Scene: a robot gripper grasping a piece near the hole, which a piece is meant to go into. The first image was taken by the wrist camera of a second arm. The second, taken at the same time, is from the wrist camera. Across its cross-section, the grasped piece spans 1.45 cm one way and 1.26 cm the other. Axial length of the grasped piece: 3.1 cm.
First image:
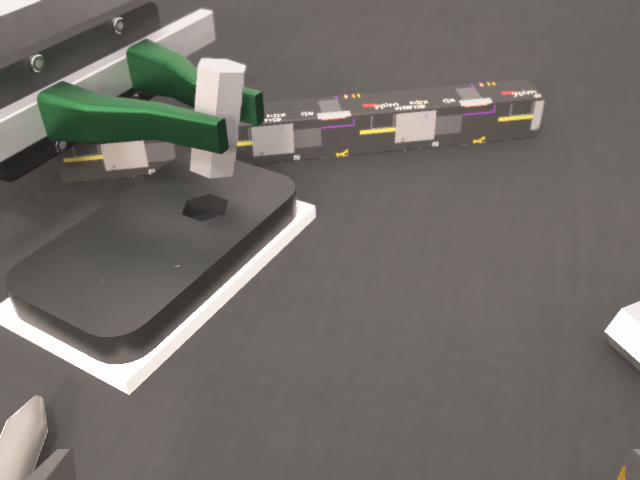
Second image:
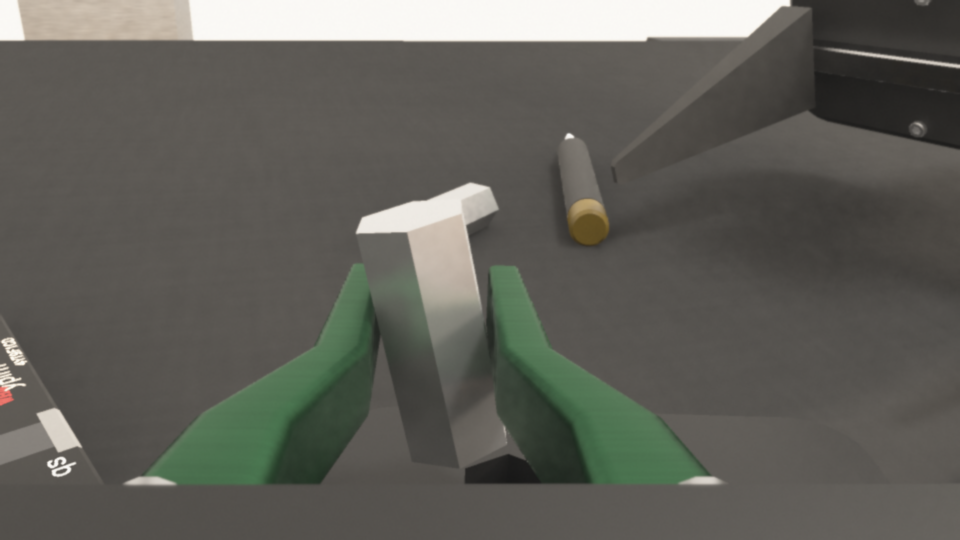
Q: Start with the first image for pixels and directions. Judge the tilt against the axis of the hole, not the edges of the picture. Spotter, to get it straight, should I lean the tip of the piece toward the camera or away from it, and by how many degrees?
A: Away from the camera, 5.8°
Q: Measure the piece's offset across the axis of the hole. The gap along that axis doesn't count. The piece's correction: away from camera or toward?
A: Toward the camera.
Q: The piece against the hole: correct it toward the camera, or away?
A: toward the camera
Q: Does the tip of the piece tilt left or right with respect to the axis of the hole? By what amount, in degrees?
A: Left, 12.1 degrees
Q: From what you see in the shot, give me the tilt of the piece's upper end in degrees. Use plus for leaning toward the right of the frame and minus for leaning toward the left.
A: 12.1°
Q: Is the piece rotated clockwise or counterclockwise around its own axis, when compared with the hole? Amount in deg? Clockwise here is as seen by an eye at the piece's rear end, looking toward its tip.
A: Counterclockwise, 2.4 degrees
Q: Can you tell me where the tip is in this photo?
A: (212, 168)
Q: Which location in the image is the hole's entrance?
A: (205, 207)
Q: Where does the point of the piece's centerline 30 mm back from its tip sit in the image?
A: (221, 70)
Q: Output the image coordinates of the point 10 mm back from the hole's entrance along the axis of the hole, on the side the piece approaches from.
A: (201, 178)
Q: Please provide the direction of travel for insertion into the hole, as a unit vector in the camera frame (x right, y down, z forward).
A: [0.02, 0.80, 0.61]
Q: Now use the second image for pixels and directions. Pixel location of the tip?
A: (459, 438)
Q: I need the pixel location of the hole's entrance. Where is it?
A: (510, 486)
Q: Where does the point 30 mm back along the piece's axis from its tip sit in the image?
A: (412, 226)
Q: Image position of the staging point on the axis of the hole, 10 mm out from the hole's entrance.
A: (514, 426)
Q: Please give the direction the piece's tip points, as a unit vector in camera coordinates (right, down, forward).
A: [0.18, 0.93, 0.32]
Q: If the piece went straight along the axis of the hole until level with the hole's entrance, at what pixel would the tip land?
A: (457, 493)
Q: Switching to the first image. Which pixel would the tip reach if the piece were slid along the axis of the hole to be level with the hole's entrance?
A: (216, 193)
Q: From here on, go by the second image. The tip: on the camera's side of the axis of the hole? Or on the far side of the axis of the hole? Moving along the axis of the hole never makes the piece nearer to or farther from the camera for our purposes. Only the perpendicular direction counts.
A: Camera's side
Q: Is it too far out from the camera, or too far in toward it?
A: Too far in toward the camera, 2 mm.
